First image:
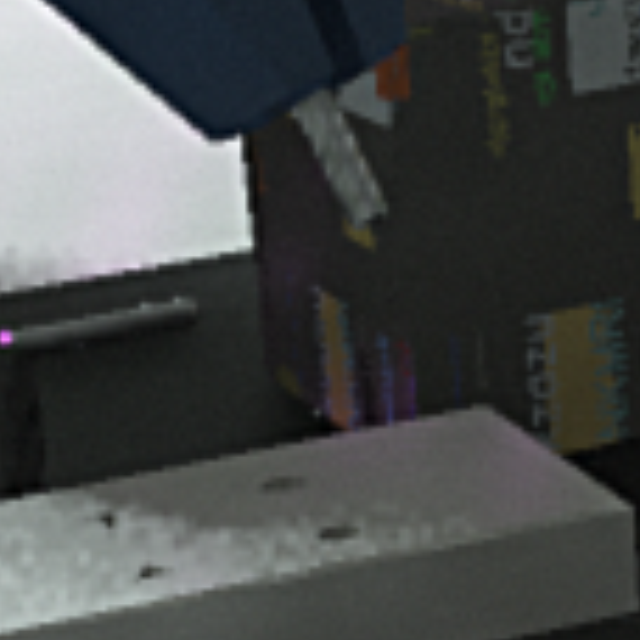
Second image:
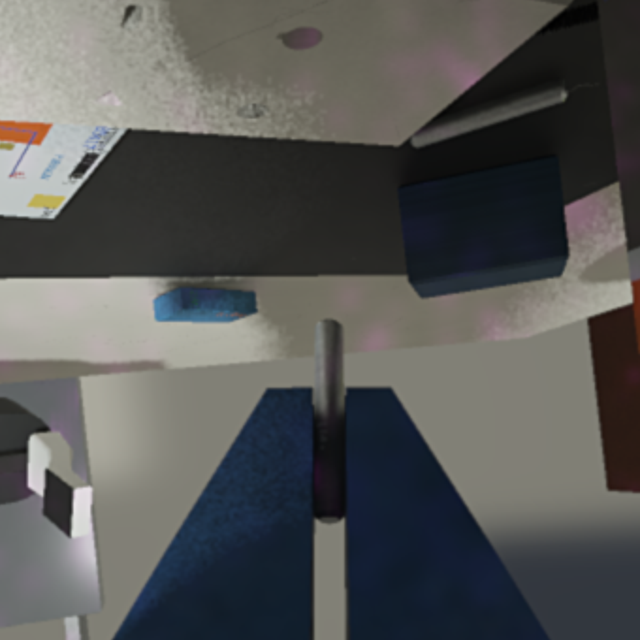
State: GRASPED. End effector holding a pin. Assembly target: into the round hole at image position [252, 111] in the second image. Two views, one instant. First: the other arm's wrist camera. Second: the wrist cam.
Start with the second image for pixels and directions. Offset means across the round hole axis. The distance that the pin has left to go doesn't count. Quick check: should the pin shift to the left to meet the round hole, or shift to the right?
It should shift to the left.
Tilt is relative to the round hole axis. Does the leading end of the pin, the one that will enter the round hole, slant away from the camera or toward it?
away
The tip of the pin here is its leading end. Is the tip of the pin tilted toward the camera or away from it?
away
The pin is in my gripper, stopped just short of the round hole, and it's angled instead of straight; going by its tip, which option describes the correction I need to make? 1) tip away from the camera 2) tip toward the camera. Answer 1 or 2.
2
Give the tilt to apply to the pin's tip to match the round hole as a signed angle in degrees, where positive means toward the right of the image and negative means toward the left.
-6°
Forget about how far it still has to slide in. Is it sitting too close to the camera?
No
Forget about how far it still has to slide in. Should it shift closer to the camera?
Yes
